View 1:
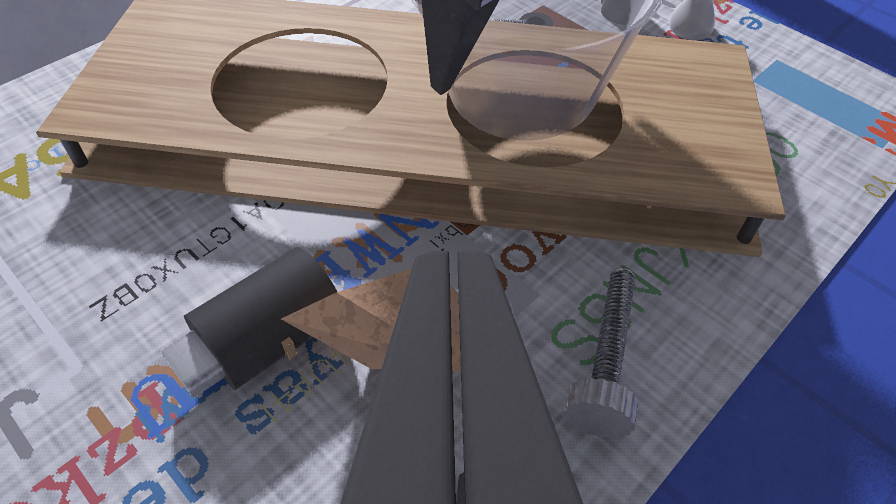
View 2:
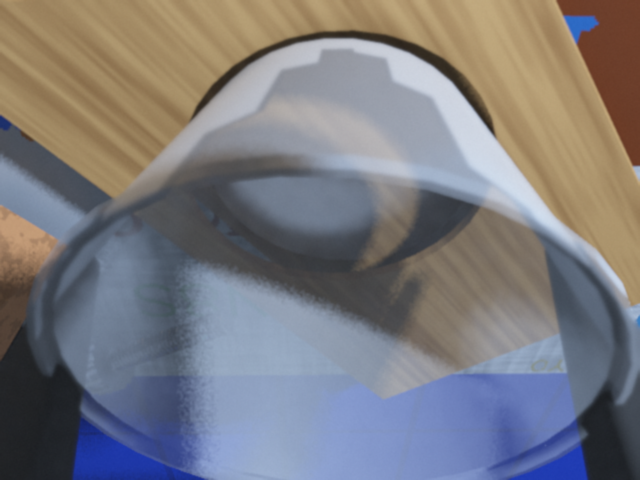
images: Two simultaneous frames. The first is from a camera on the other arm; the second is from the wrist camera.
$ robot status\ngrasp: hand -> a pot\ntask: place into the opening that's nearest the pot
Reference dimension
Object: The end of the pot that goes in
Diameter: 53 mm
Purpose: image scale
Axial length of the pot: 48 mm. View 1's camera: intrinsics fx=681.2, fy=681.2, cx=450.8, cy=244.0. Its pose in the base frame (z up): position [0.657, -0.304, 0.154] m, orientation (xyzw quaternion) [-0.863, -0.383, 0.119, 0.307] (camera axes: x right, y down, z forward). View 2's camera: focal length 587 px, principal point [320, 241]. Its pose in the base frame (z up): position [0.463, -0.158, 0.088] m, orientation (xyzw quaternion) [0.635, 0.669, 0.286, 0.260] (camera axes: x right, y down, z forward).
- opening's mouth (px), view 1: [535, 103]
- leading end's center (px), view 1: [522, 85]
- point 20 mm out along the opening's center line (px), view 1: [542, 57]
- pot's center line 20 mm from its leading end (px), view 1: [527, 40]
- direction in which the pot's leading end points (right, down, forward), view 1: [0.01, 0.56, 0.83]
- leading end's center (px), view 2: [340, 167]
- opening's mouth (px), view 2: [339, 178]
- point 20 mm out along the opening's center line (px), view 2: [343, 248]
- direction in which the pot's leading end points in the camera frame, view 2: [0.06, -0.72, 0.69]
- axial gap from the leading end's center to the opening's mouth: 4.5 mm
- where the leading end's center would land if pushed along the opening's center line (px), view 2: [339, 153]
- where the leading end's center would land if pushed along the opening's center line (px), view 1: [521, 95]
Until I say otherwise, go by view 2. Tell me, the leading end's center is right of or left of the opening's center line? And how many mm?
0.3 mm right
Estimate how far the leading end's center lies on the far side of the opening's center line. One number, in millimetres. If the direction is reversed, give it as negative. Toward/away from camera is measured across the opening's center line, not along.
-6.4
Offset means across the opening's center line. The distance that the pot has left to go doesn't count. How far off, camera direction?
6.4 mm too close to the camera.
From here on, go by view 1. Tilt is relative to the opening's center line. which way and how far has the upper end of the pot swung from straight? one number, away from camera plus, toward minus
-4°
